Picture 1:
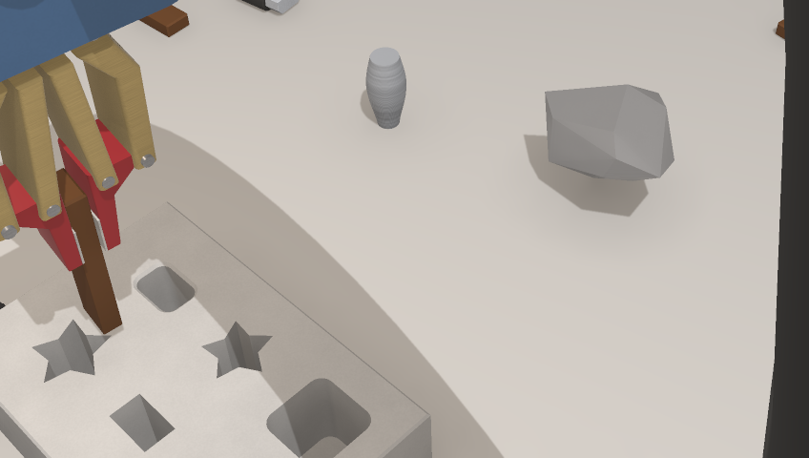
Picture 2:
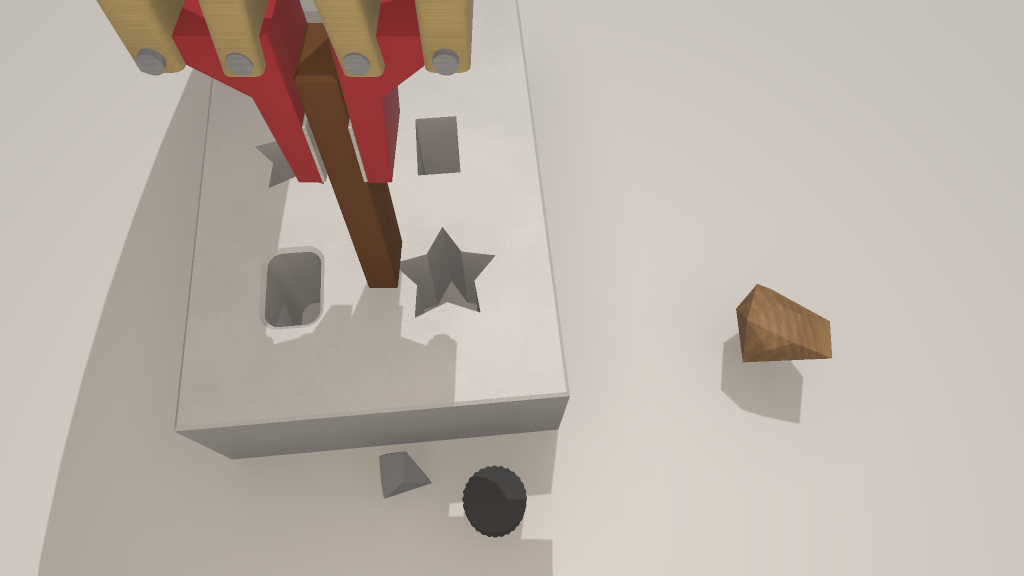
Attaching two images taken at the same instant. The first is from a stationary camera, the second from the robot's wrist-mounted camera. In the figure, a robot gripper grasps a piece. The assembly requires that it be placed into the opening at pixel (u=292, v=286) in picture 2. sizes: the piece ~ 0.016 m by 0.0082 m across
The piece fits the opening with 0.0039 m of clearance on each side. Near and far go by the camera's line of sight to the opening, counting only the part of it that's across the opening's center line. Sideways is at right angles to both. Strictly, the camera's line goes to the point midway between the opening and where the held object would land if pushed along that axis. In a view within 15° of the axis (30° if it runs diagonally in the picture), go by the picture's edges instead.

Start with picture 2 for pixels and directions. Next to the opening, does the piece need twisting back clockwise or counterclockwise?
counterclockwise
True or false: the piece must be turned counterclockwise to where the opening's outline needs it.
True
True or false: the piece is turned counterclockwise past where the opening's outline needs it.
False
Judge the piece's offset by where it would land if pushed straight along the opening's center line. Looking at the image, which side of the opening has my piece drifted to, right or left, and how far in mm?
Right, 26.5 mm
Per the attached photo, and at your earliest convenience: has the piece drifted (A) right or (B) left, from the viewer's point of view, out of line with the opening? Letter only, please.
A
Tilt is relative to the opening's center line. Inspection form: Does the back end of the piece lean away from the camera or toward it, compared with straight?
The back end leans 6° away from the camera.
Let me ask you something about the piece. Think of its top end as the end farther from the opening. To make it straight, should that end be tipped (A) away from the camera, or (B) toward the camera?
B
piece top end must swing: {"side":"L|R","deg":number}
{"side":"L","deg":2}
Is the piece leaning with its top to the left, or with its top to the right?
Top to the right
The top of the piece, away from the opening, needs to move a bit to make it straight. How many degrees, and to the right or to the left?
2° to the left
